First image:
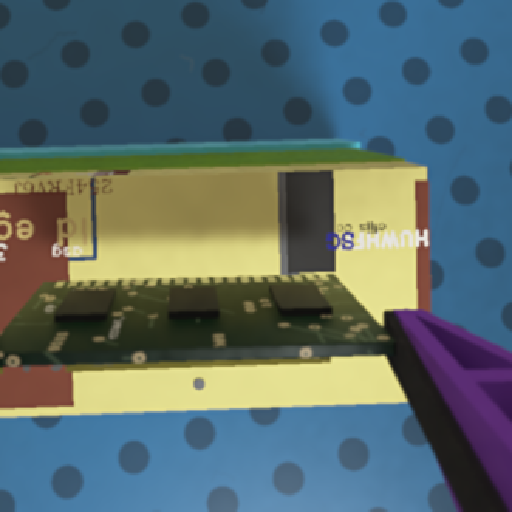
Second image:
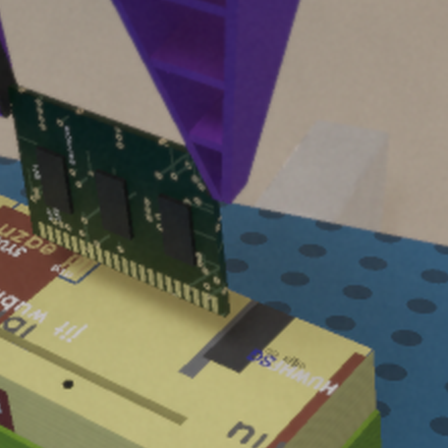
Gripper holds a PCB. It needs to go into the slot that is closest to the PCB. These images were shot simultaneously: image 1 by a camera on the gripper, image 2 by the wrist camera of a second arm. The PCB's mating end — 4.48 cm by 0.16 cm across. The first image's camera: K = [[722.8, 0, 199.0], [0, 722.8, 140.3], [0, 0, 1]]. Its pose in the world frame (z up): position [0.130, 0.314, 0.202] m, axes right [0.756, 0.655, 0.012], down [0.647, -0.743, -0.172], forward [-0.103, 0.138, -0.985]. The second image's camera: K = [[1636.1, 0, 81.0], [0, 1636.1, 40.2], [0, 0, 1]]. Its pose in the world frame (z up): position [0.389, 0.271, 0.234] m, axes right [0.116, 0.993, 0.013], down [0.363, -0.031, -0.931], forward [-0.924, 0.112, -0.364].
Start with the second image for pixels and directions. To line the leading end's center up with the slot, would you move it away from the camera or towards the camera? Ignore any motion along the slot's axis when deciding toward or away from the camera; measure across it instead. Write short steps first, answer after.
The second image: leading end at [127, 272], slot at [82, 372]
The first image: leading end at [189, 282], slot at [198, 361]
Let g be the gap along the axis, d the offset away from the second image's camera, and s the offset to the right in the second image
s ≈ 10.7 mm
In the second image it looks 16.1 mm out along the axis: 0.75 g + 0.67 d - 0.02 s = 16.1
In the first image it looks -11.7 mm out along the axis: 0.33 g - 0.68 d - 0.65 s = -11.7
Solving: g = 10.8 mm, d = 12.2 mm
Answer: towards
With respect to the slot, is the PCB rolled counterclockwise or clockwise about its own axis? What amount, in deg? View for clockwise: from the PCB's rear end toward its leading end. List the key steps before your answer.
Across its leading end, its midline runs from [37, 233] to [226, 315]
Matched to the slot, that would run from [36, 233] to [226, 314]
So it's rolled about 0°
Answer: 0 degrees
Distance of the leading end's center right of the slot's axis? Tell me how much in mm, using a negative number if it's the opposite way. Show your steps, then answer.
Leading end at [127, 272], slot at [82, 372]
Gap along the axis ≈ 10.9 mm
Pushed straight in, it lands at [134, 318]
Its miss has a component of 59.2 px right
Scale that way ≈ 5.53 px/mm
Offset = 59.2 / 5.53 = 10.7 mm
Answer: +10.7
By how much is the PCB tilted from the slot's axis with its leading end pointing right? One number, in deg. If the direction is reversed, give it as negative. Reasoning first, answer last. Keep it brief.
Leading end at [127, 272]
30 mm back along its center line: [108, 135]
If it were straight, that would be at [108, 135]
The difference has a component of 0.0 px right
At about 5.84 px/mm, that's 0.0 / 5.84 = 0.0 mm
Its rear end leans asin(0.0 / 30) = 0° that way
Answer: 0
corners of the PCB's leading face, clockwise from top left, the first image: [46, 281], [331, 273], [331, 283], [46, 291]
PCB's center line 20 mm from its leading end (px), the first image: [190, 319]
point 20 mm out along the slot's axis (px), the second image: [67, 284]
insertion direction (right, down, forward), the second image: [0.12, 0.85, 0.51]
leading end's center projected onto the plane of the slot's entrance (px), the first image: [189, 267]
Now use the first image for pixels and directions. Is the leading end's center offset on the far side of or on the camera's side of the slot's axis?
camera's side
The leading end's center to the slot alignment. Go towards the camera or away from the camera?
away
